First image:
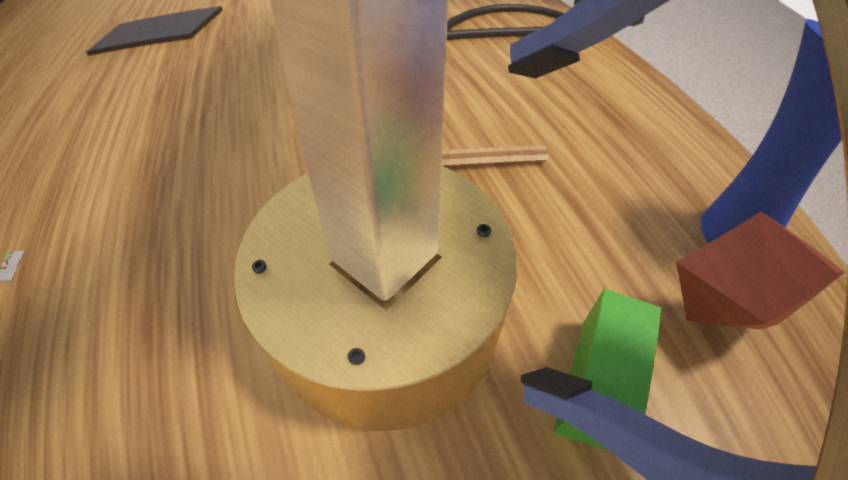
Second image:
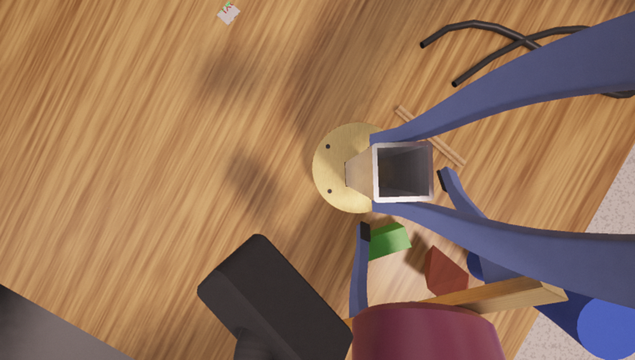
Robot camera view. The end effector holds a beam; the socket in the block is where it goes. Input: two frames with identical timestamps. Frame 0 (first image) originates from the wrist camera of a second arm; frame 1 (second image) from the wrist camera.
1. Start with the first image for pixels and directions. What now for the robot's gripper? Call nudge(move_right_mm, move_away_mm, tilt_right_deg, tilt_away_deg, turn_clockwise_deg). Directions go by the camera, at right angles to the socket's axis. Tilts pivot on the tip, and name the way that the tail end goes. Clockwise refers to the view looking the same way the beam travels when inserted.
nudge(0.1, 0.0, 0, 0, 0)
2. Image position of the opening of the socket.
[385, 260]
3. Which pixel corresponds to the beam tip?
[383, 253]
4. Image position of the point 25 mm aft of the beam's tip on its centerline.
[375, 181]
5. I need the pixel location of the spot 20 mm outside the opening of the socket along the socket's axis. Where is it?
[378, 207]
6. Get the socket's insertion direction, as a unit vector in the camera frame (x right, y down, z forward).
[0.00, 0.63, 0.78]
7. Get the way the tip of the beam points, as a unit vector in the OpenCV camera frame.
[0.00, 0.62, 0.78]
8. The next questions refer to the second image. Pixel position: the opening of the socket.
[357, 173]
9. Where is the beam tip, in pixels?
[357, 173]
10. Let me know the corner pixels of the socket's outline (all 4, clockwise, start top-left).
[344, 161], [369, 160], [370, 185], [345, 186]
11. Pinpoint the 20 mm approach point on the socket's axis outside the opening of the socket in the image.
[361, 173]
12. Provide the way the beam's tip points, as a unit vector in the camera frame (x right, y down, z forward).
[0.04, -0.02, 1.00]
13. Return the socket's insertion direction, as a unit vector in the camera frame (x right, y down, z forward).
[0.04, -0.01, 1.00]
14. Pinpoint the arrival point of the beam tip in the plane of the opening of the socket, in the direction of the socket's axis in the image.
[357, 173]
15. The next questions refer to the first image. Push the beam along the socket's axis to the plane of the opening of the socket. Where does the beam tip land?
[384, 260]
